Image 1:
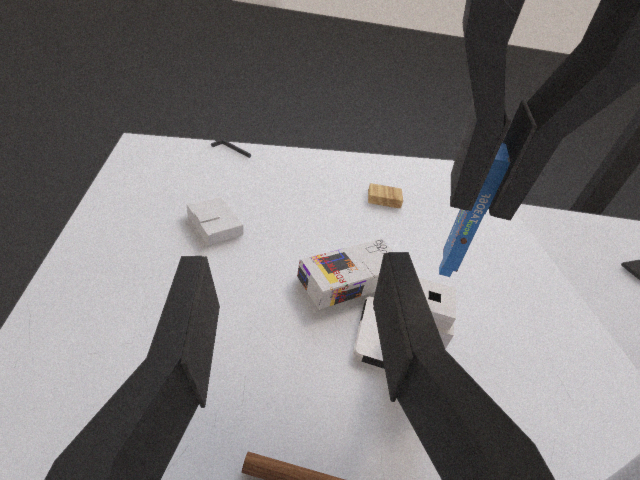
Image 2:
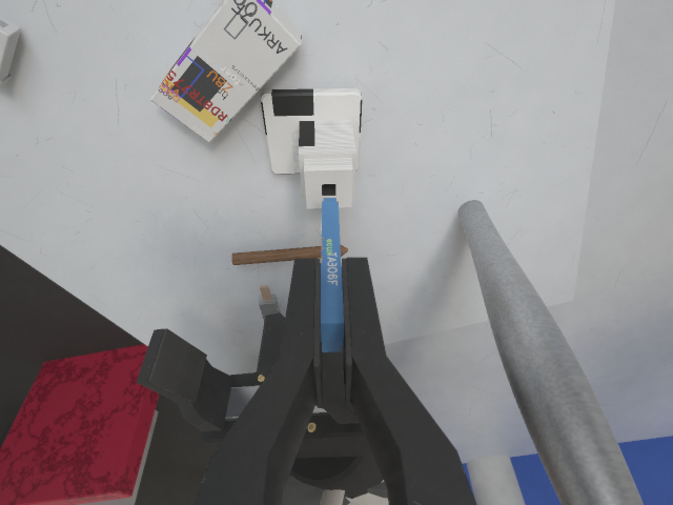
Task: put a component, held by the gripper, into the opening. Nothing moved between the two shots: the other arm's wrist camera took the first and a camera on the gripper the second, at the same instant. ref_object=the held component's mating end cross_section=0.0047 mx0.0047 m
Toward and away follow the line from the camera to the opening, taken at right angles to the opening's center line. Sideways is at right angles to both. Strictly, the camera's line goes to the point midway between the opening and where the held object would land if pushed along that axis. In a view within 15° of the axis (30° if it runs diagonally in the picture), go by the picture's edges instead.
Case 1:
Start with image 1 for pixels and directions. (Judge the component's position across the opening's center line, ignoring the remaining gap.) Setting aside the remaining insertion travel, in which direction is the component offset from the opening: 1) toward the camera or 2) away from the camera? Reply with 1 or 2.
2
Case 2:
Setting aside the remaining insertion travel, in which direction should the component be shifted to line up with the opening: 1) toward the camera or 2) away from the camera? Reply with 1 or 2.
1
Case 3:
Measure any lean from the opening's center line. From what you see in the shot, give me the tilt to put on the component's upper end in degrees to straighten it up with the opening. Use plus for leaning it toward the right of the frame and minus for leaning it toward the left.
2°
